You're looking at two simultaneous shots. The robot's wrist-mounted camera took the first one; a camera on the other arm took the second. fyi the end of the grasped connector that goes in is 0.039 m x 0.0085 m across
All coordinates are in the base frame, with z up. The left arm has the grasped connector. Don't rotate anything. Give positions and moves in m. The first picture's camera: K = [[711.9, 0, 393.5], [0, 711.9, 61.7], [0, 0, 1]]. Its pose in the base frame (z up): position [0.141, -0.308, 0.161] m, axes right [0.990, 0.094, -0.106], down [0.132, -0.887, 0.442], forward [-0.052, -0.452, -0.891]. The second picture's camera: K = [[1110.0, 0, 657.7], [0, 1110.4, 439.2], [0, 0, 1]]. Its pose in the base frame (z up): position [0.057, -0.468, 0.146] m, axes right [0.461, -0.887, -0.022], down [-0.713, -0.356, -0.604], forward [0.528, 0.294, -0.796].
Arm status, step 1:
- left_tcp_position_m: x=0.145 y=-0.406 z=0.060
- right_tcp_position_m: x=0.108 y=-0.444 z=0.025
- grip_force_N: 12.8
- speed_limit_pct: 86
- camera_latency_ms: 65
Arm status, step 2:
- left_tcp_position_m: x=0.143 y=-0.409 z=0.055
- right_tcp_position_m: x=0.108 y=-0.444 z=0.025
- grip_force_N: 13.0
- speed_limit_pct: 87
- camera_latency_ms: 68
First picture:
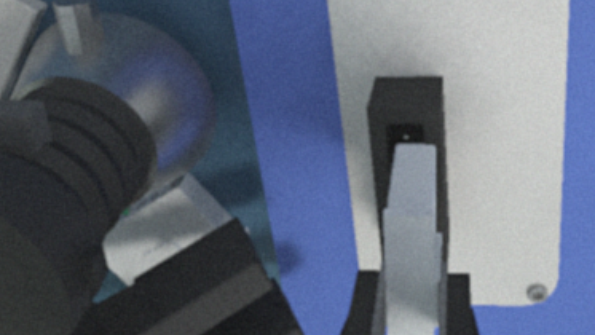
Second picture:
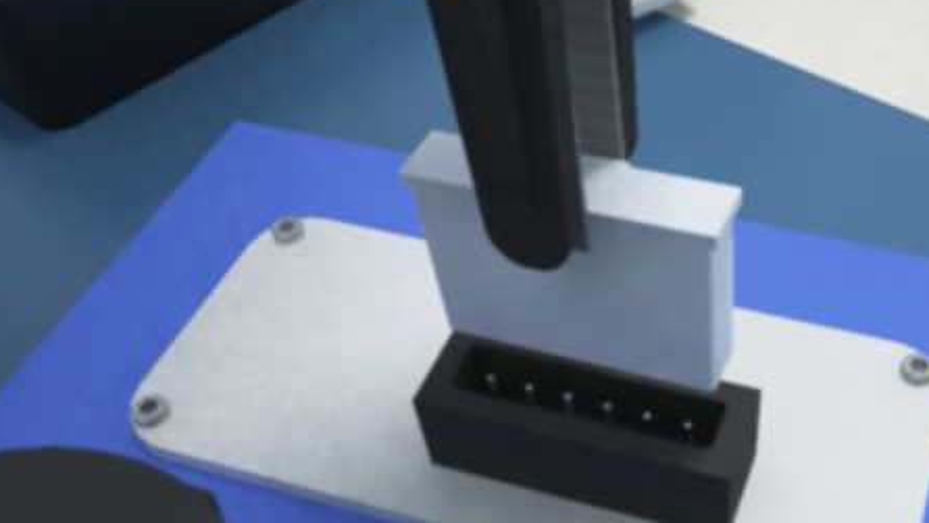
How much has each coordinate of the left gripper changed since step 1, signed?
x=-0.002 y=-0.003 z=-0.005

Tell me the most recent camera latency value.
68 ms

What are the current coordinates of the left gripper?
x=0.143 y=-0.409 z=0.055

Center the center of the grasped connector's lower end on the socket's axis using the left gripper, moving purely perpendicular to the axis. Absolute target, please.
x=0.141 y=-0.409 z=0.055
